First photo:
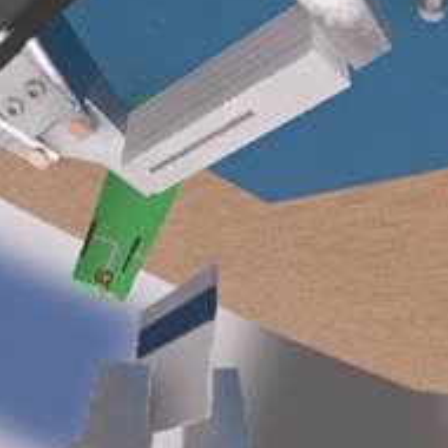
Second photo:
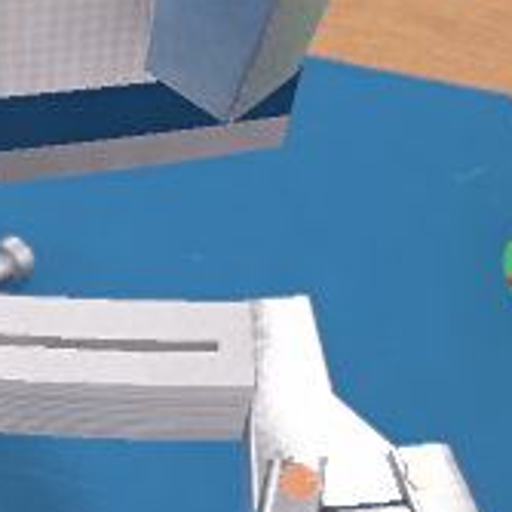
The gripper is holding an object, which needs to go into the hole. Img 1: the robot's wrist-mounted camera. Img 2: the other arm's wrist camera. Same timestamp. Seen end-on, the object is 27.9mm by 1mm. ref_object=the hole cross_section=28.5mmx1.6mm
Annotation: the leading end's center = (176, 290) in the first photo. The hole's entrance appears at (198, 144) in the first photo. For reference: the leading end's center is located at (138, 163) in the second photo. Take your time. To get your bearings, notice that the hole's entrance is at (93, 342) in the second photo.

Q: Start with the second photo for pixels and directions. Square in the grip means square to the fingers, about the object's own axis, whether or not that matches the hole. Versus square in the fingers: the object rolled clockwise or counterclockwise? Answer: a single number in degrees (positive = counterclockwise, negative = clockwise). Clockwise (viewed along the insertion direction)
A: -32

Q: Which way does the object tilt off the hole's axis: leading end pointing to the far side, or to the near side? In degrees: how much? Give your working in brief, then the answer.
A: If it were straight, the object would be seen about 40° from end-on
It's seen about 45° from end-on
Its rear end leans 45 - 40 = 5° to the far side, so its leading end points to the near side
Answer: 5° to the near side

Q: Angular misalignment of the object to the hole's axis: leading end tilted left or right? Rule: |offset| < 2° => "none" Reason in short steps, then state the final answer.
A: Leading end at (138, 163)
10 mm back along its center line: (150, 79)
If it were straight, that would be at (140, 85)
The difference has a component of 10.6 px right
At about 12.01 px/mm, that's 10.6 / 12.01 = 0.9 mm
Its rear end leans asin(0.9 / 10) = 5° that way, so its leading end points left
Answer: Left

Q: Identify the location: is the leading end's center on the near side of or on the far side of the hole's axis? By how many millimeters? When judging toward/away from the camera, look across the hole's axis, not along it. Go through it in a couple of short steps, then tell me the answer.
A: The second photo: leading end at (138, 163), hole at (93, 342)
The first photo: leading end at (176, 290), hole at (198, 144)
Let g be the gap along the axis, d the offset away from the second photo's camera, and s the offset to the right in the second photo
s ≈ 4.8 mm
In the second photo it looks 16.0 mm out along the axis: 0.48 g + 0.87 d - 0.04 s = 16.0
In the first photo it looks 26.2 mm out along the axis: 0.75 g + 0.43 d + 0.5 s = 26.2
Solving: g = 30.8 mm, d = 1.6 mm
Answer: 1.6 mm to the far side

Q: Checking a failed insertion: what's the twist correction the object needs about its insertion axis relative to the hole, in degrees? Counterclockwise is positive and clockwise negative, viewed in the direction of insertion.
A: -17°

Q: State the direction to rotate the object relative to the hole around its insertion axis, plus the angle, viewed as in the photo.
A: clockwise, 17°

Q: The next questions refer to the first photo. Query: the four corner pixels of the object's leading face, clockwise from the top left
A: (141, 311), (212, 263), (217, 264), (145, 312)

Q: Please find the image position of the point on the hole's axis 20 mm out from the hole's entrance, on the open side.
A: (192, 226)

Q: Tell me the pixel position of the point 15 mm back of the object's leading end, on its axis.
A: (170, 370)

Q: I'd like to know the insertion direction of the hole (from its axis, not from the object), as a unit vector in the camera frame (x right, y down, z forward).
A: [0.00, -0.70, 0.71]

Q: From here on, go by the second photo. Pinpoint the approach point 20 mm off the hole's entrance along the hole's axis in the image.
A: (88, 245)

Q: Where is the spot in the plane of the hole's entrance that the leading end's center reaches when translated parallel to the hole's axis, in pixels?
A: (135, 332)

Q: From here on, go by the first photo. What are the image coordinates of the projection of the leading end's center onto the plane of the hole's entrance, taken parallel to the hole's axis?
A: (187, 158)
